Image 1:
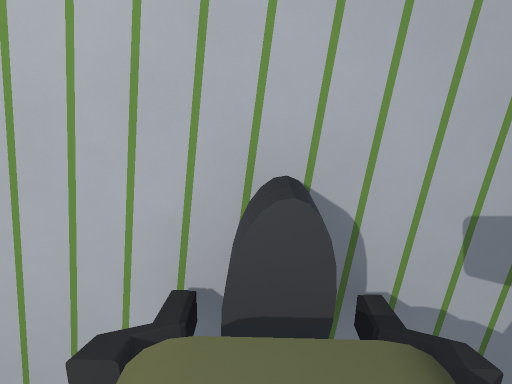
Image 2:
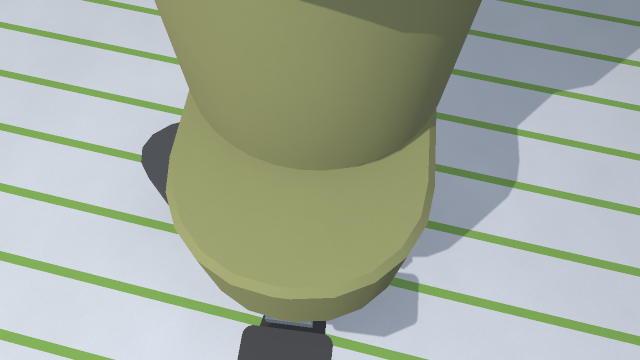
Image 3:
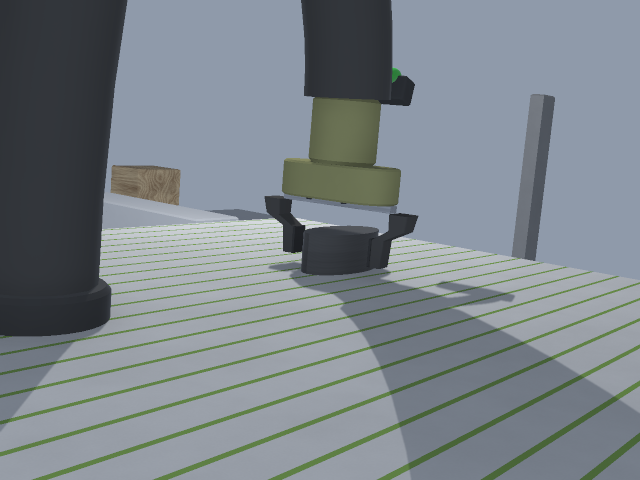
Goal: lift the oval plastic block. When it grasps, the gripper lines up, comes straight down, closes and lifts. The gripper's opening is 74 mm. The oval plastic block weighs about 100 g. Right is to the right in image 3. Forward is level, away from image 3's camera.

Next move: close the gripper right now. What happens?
It's held firmly, and lifts cleanly.
